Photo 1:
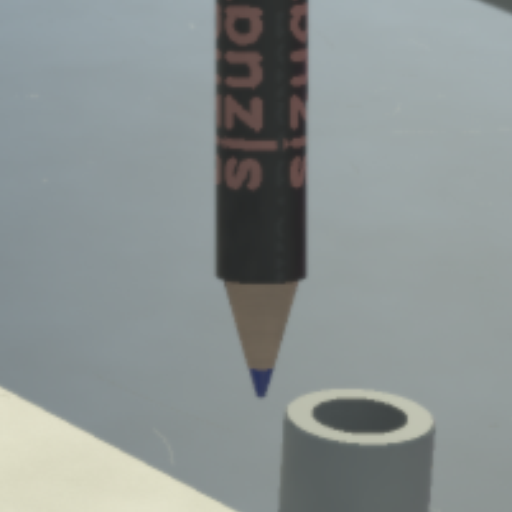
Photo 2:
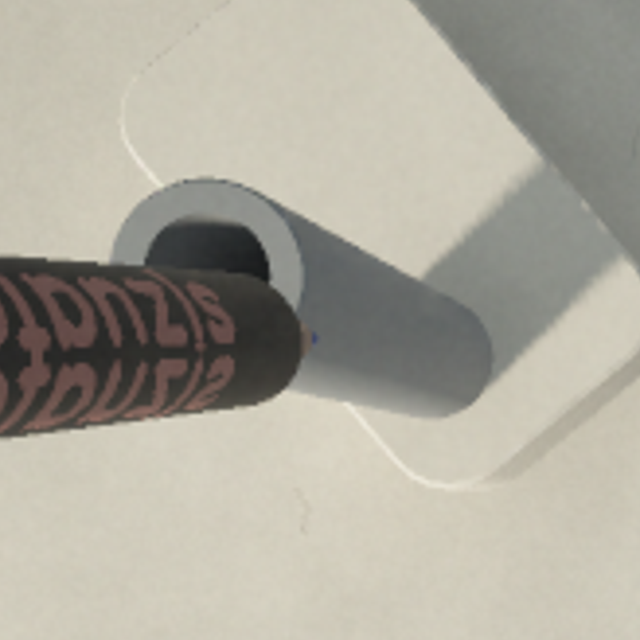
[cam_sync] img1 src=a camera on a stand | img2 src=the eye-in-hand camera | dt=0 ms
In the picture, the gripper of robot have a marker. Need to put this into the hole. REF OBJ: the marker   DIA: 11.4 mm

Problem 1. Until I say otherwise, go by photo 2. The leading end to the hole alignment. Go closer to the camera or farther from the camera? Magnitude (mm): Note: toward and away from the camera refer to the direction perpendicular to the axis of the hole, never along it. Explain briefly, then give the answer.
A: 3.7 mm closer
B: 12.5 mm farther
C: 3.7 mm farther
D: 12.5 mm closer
Photo 2: leading end at (312, 338), hole at (207, 274)
Photo 1: leading end at (260, 396), hole at (359, 415)
Let g be the gap along the axis, d the offset away from photo 2's camera, and s the offset downward in photo 2
s ≈ 2.5 mm
In photo 2 it looks -10.2 mm out along the axis: 0.43 g + 0.9 d - 0.02 s = -10.2
In photo 1 it looks 1.4 mm out along the axis: 0.93 g + 0.15 d + 0.34 s = 1.4
Solving: g = 2.6 mm, d = -12.5 mm
So: B
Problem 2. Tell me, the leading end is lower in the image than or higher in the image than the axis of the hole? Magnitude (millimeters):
2.5 mm lower
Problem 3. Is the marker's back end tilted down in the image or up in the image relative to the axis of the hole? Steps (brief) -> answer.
Leading end at (312, 338)
30 mm back along its center line: (142, 342)
If it were straight, that would be at (158, 288)
The difference has a component of 56.9 px down in the image
At about 13.35 px/mm, that's 56.9 / 13.35 = 4.3 mm
Its back end leans asin(4.3 / 30) = 8° that way, so its leading end points up in the image
So: Down
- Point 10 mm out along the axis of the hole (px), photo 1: (364, 341)
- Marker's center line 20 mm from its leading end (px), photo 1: (261, 239)
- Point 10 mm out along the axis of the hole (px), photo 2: (156, 255)
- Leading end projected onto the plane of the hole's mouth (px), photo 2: (322, 341)
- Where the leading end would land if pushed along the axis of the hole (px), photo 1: (259, 415)
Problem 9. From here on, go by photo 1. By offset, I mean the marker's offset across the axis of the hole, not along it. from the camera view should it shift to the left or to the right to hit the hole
to the right
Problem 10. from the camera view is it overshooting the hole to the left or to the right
to the left
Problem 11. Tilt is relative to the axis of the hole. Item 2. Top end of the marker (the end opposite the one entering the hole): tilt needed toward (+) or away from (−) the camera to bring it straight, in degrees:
8°
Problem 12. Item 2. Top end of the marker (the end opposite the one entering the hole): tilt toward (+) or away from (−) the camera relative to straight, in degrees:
-8°
